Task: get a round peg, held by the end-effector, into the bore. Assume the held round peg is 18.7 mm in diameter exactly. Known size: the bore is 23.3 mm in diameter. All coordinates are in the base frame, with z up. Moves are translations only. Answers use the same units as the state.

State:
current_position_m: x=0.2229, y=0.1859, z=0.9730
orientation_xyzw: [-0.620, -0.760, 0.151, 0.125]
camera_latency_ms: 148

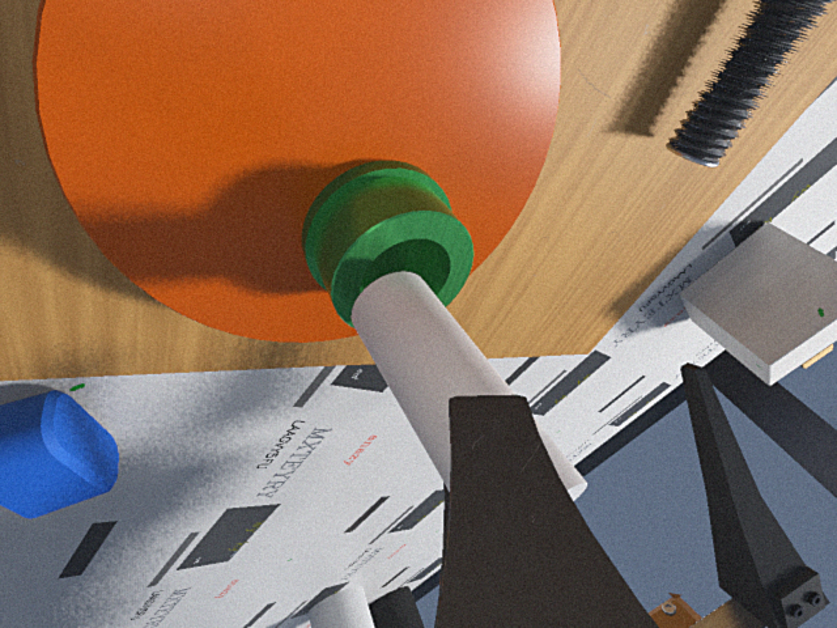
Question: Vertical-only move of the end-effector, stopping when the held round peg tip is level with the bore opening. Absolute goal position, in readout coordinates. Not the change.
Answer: x=0.2229, y=0.1859, z=0.9672
